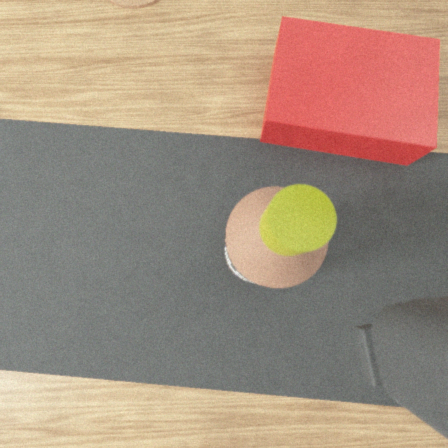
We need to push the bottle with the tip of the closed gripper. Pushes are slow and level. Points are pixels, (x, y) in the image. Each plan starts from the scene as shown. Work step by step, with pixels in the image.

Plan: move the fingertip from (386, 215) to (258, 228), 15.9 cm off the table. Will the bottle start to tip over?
Center of mass: (264, 244)
The push is 15.9 cm up, and the edge of the base is 3.1 cm past the center of mass.
Tipping takes table friction over about 0.2, and most tables have more.
Answer: Yes.

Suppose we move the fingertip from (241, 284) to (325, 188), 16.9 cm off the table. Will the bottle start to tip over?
Center of mass: (264, 244)
The push is 16.9 cm up, and the edge of the base is 3.0 cm past the center of mass.
Tipping takes table friction over about 0.2, and most tables have more.
Answer: Yes.
